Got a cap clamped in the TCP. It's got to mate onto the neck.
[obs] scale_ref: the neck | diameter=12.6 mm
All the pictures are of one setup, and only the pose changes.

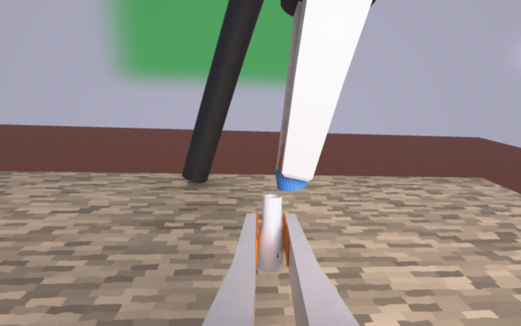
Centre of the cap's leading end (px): (292, 186)
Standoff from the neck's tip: 6.5 mm

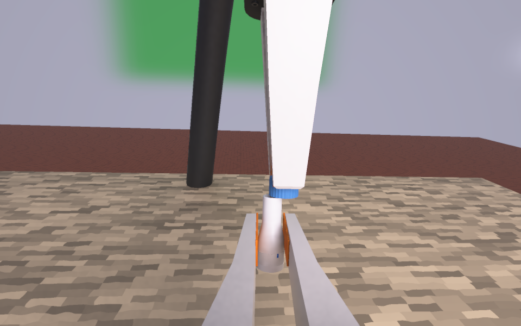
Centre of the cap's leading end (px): (283, 194)
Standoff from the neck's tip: 0.9 mm

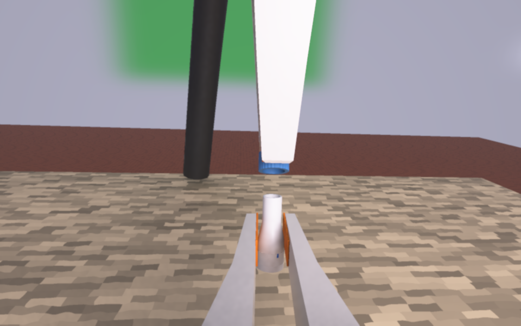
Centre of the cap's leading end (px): (273, 171)
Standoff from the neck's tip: 17.0 mm

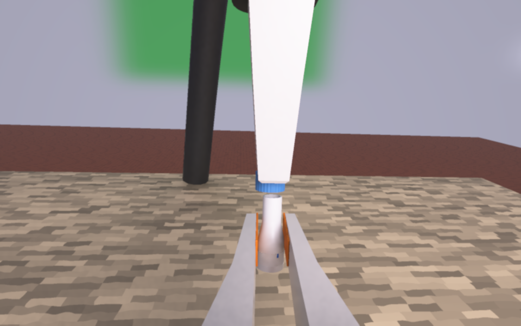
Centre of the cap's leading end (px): (269, 189)
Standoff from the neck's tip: 4.3 mm

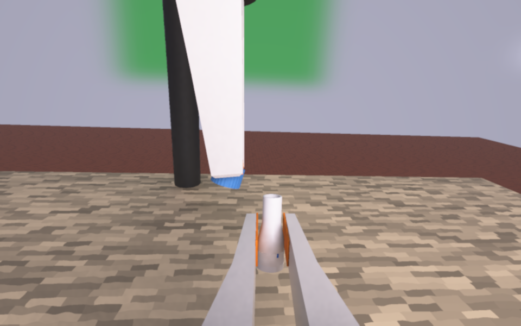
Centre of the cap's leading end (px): (225, 183)
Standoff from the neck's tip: 8.0 mm

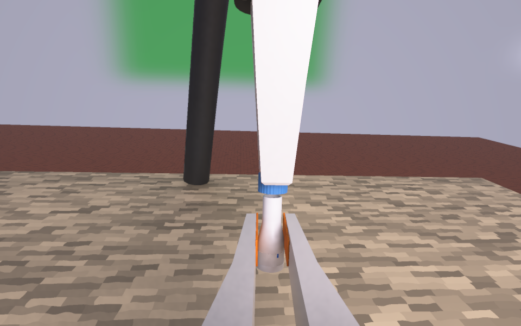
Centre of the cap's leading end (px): (272, 191)
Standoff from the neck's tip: 3.2 mm
